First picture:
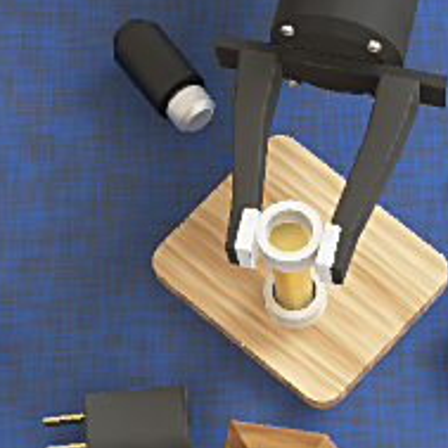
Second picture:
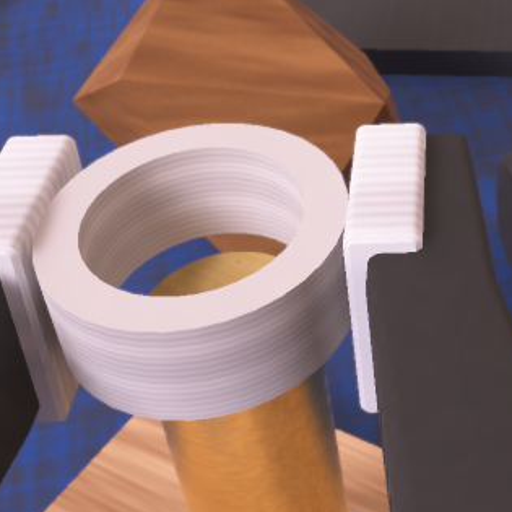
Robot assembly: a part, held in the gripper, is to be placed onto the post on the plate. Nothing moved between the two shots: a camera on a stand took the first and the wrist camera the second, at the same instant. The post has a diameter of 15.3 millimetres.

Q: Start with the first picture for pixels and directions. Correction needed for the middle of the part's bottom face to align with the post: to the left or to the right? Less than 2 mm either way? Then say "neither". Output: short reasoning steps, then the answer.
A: Lower end at [290, 242], post at [288, 240]
Gap along the axis ≈ 0.2 mm
Pushed straight on, it lands at [290, 243]
Its miss has a component of 2.1 px to the right
Scale that way ≈ 2.58 px/mm
Offset = 2.1 / 2.58 = 0.8 mm
=> neither
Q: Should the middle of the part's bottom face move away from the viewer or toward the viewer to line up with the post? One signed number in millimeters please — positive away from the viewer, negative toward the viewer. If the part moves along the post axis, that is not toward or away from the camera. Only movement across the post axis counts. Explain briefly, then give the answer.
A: The first picture: lower end at [290, 242], post at [288, 240]
The second picture: lower end at [213, 304], post at [225, 312]
Let g be the gap along the axis, d the offset away from the first picture's camera, and s the offset to the right in the first picture
s ≈ 0.8 mm
In the first picture it looks -0.9 mm out along the axis: 0.45 g + 0.89 d = -0.9
In the second picture it looks 0.9 mm out along the axis: 0.72 g - 0.69 d - 0.02 s = 0.9
Solving: g = 0.2 mm, d = -1.1 mm
=> +1.1
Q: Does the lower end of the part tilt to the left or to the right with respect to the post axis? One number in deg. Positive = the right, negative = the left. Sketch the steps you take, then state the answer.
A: Lower end at [290, 242]
10 mm back along its center line: [289, 231]
If it were straight, that would be at [289, 231]
The difference has a component of 0.0 px to the left
At about 2.62 px/mm, that's 0.0 / 2.62 = 0.0 mm
Its tail end leans asin(0.0 / 10) = 0° that way
=> 0
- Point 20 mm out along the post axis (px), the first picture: [285, 216]
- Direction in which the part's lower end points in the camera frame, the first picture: [0.01, 0.30, 0.95]
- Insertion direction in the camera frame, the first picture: [0.01, 0.30, 0.95]
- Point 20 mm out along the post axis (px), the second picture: [183, 127]
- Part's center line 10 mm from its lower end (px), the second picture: [193, 217]
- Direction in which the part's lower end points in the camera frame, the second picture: [0.04, 0.82, 0.57]
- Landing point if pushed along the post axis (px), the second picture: [213, 305]
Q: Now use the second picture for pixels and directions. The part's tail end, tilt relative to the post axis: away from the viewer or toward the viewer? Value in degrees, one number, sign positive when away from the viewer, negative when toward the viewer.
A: 0
